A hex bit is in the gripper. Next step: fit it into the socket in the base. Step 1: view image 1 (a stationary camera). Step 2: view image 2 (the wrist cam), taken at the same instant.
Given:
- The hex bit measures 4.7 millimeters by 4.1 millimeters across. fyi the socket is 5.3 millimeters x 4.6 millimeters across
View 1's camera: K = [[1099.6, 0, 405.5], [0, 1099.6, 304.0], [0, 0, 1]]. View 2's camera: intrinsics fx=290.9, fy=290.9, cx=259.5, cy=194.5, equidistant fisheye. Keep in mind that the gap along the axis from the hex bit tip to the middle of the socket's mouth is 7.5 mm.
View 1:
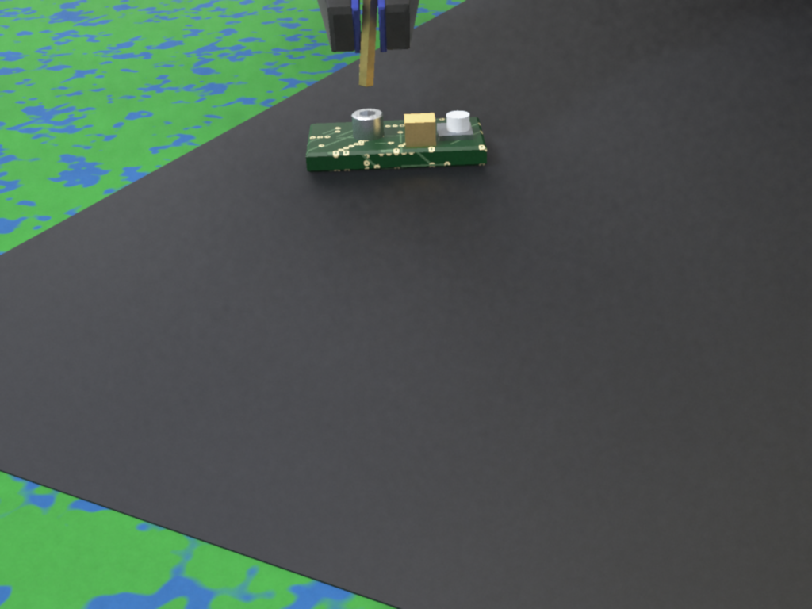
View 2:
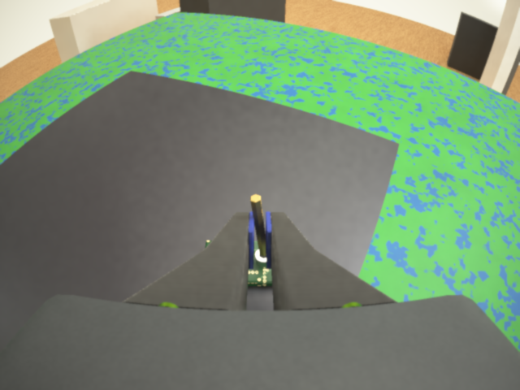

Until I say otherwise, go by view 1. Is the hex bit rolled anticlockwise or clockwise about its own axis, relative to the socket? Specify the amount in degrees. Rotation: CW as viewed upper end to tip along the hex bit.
Hard to tell from this view: somewhere between 22 degrees clockwise and 7 degrees anticlockwise. A closer look or another angle would help.

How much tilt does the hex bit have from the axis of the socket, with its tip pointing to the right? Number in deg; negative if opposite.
-6

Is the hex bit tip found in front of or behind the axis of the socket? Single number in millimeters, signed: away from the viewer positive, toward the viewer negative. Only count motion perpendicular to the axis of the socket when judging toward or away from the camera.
3.5

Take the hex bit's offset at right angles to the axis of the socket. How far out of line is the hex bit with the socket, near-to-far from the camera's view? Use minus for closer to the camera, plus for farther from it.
+3.5 mm

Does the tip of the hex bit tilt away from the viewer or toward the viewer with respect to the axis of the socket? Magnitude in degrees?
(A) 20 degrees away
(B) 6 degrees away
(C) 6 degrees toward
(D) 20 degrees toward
B

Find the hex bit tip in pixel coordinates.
[366, 84]

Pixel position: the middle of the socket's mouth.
[367, 113]

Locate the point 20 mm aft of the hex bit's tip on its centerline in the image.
[369, 16]

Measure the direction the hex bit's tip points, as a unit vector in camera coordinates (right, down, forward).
[-0.07, 0.83, 0.56]

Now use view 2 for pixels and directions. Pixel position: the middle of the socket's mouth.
[263, 254]

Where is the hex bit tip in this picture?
[263, 253]

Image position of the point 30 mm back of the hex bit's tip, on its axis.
[257, 211]

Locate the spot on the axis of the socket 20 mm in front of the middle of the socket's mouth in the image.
[263, 233]

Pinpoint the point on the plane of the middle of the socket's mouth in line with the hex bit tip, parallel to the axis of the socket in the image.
[263, 260]

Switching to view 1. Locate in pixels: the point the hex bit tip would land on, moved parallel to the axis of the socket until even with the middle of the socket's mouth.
[367, 109]

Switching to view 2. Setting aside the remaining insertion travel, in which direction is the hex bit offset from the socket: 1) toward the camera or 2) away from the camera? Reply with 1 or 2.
1
